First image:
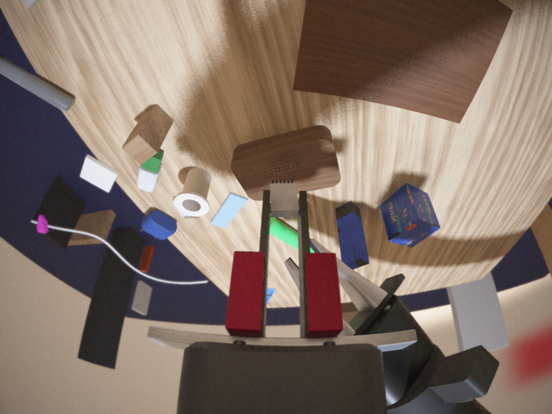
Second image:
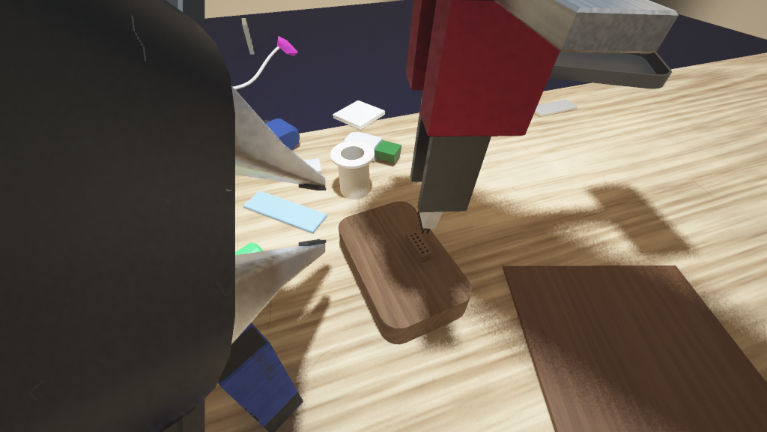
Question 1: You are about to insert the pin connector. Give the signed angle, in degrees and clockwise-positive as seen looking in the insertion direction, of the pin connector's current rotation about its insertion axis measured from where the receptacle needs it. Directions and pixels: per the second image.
+19°
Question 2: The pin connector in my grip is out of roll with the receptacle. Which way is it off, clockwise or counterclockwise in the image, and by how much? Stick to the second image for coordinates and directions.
Clockwise, by 19°.
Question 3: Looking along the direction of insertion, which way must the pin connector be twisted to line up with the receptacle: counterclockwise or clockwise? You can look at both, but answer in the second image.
counterclockwise
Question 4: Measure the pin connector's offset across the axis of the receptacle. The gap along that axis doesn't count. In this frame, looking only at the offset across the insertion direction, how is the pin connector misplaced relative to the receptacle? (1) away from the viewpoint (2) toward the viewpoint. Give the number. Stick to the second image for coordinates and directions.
1
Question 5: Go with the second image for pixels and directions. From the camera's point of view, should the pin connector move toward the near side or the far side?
Toward the near side.
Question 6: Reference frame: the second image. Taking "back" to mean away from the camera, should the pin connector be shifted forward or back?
forward
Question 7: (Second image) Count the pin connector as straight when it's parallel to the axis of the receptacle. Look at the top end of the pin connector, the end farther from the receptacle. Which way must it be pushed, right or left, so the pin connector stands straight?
Left
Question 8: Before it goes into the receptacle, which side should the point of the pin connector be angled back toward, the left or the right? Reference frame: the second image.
It should be angled back toward the right.
